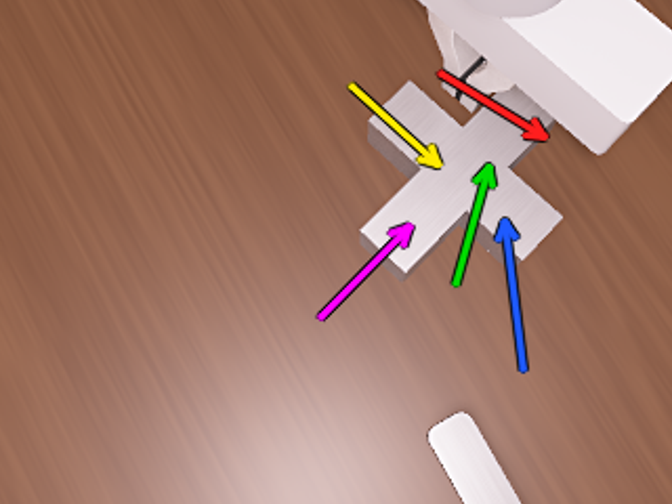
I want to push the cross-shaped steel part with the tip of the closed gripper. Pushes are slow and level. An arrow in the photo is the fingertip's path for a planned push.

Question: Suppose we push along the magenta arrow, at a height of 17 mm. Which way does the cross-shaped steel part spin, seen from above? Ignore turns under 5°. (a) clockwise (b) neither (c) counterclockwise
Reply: b
